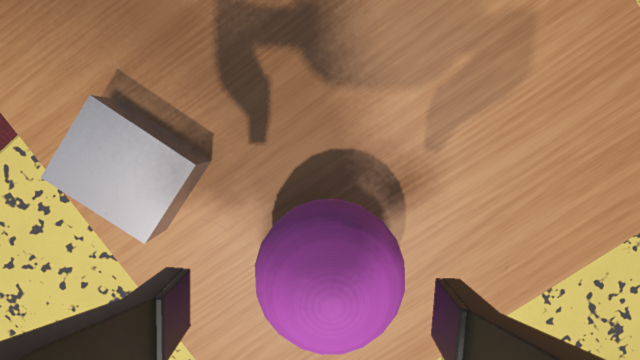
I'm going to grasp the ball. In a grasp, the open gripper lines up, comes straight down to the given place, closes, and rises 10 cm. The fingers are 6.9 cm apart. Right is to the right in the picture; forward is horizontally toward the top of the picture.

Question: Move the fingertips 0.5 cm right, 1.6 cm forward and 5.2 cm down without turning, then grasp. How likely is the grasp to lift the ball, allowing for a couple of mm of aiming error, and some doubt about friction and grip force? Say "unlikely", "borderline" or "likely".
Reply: unlikely
